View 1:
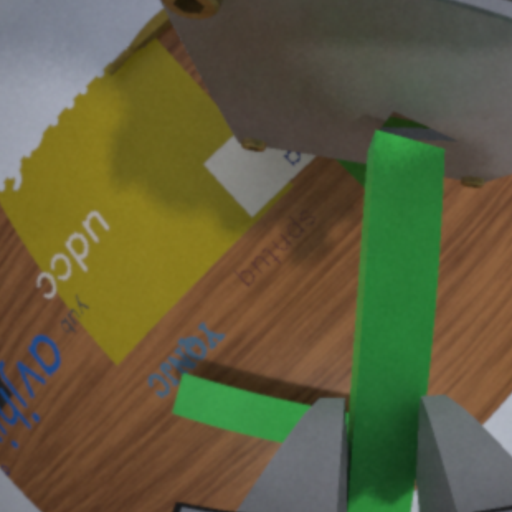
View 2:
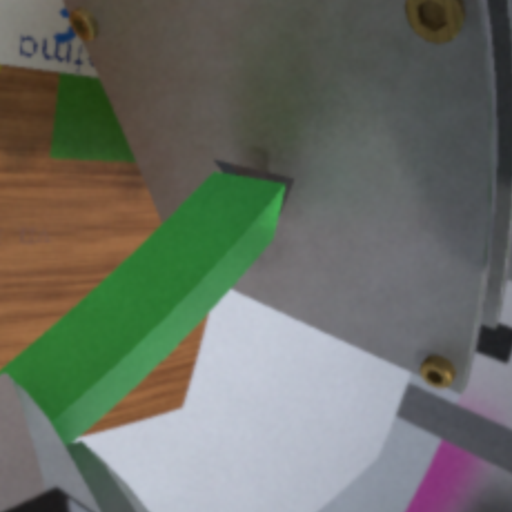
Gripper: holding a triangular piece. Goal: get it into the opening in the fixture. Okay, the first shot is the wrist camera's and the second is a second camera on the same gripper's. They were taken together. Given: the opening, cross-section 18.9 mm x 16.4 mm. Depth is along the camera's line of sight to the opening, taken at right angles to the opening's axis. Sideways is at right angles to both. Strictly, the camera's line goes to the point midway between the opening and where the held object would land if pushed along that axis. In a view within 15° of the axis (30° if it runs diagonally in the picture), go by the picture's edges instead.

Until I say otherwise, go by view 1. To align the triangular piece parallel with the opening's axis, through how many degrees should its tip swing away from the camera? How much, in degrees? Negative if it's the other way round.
1

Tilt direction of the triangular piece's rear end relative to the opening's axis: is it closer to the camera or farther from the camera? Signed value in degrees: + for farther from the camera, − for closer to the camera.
1

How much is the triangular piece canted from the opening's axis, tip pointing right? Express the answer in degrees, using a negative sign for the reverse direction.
-4

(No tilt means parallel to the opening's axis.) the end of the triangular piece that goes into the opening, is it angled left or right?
left

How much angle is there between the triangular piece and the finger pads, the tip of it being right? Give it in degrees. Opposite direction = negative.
5

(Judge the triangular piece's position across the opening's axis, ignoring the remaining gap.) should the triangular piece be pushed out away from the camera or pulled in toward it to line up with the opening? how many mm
pushed out away from the camera, 4.3 mm

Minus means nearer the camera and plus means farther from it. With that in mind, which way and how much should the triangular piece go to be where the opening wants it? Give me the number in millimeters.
+4.3 mm

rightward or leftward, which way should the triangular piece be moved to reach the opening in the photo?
rightward

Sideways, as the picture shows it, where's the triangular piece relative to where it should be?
Too far left
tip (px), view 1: [396, 144]
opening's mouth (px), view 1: [408, 131]
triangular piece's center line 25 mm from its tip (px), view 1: [387, 278]
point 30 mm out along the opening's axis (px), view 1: [389, 281]
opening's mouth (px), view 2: [258, 193]
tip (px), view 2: [256, 199]
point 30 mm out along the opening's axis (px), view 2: [141, 306]
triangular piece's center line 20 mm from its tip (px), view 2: [179, 283]
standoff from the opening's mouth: 4.3 mm
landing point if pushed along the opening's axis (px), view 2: [270, 183]
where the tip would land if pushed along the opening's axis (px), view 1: [398, 123]

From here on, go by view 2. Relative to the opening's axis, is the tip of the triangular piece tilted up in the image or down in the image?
up

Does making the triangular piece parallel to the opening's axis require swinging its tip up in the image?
no

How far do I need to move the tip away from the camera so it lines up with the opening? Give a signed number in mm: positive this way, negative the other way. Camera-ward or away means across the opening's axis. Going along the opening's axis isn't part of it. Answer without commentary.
4.7

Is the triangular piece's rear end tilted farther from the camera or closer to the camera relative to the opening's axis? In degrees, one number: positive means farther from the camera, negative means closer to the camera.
3
